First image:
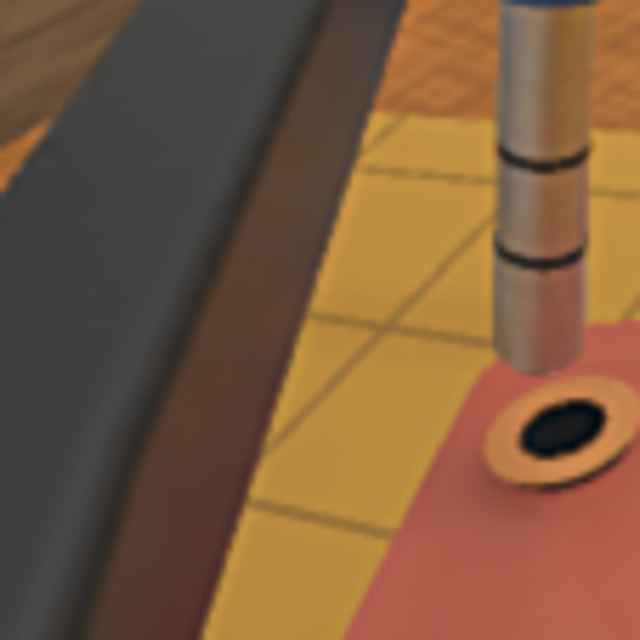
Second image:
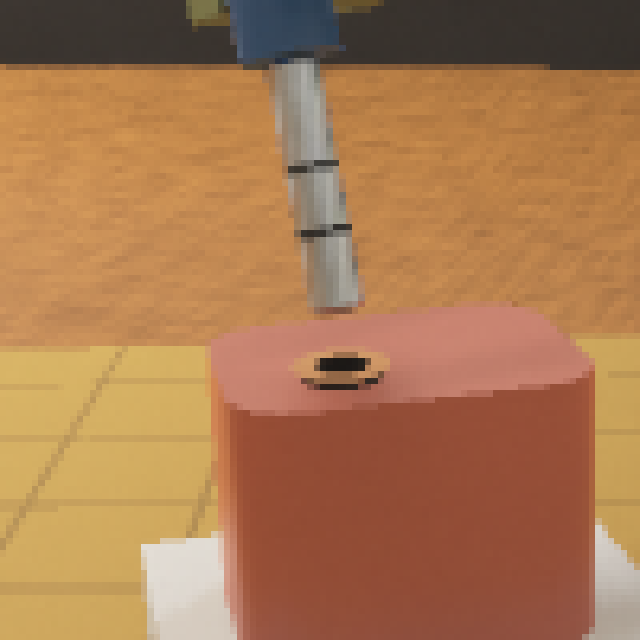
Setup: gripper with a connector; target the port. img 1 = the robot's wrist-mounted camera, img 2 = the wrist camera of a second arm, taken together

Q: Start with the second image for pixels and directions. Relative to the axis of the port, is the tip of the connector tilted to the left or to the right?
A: Right
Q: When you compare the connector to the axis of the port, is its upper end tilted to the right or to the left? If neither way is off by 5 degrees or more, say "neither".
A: Left
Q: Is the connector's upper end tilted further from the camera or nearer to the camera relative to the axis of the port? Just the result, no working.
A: Further
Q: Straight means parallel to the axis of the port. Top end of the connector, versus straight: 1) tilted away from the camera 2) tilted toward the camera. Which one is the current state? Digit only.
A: 1
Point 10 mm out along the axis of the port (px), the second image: (337, 282)
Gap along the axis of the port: 6.2 mm
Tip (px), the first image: (537, 356)
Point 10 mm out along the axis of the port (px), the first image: (522, 311)
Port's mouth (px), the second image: (341, 365)
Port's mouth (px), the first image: (562, 429)
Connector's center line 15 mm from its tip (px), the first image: (542, 168)
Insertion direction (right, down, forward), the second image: [0.06, 0.96, 0.26]
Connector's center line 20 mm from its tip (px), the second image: (306, 143)
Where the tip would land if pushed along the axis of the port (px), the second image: (341, 365)
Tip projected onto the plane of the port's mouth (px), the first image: (562, 428)
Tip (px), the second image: (338, 314)
